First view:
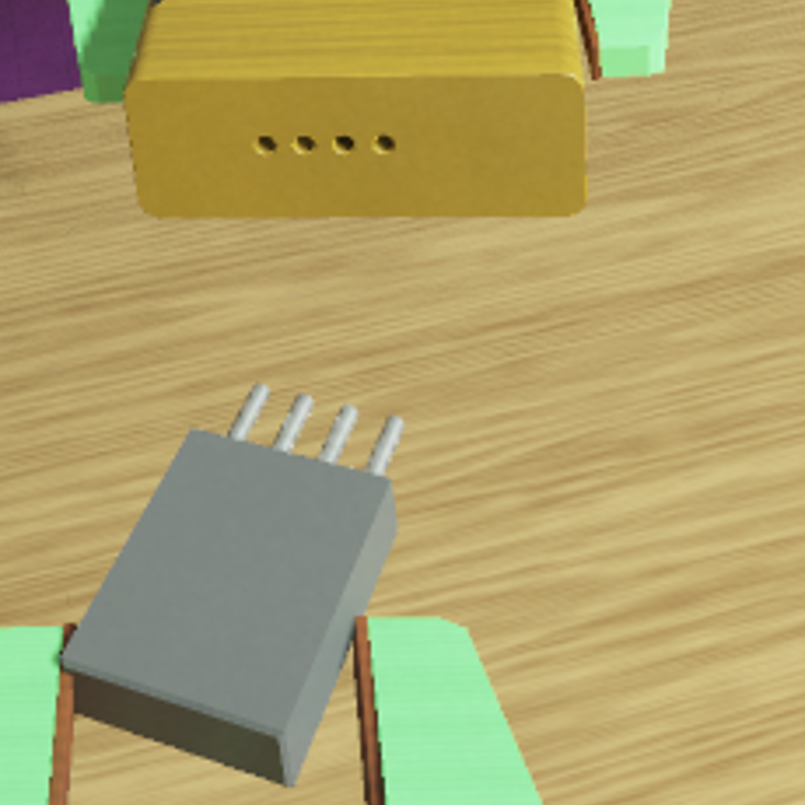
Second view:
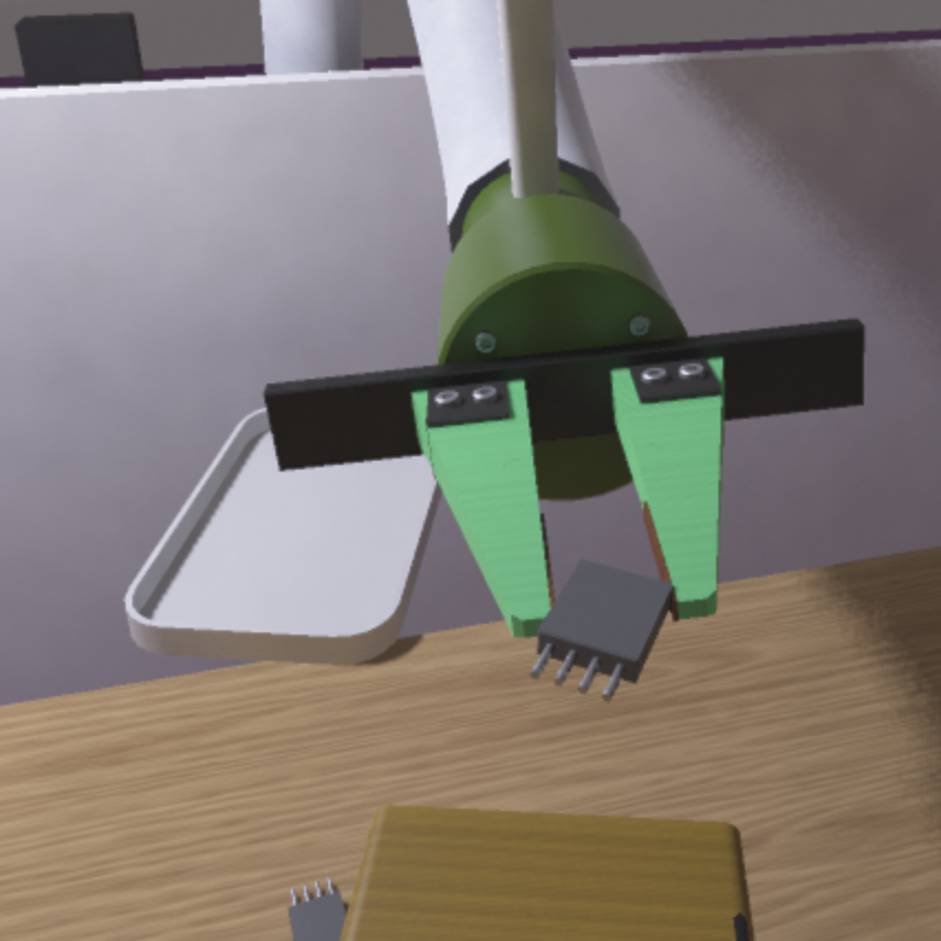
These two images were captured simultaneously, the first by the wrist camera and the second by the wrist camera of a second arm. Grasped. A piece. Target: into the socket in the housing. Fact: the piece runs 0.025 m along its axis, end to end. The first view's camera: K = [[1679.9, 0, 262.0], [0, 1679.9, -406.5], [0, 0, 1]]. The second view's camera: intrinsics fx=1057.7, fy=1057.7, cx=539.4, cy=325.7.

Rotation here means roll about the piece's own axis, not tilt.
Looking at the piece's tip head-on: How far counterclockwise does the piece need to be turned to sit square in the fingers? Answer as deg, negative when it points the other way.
8
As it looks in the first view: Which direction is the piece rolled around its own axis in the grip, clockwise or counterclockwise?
counterclockwise
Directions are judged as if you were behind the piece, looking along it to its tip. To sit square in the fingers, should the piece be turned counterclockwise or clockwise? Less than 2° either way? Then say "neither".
clockwise
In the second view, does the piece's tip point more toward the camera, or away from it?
toward
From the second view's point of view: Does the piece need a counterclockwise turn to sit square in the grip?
yes
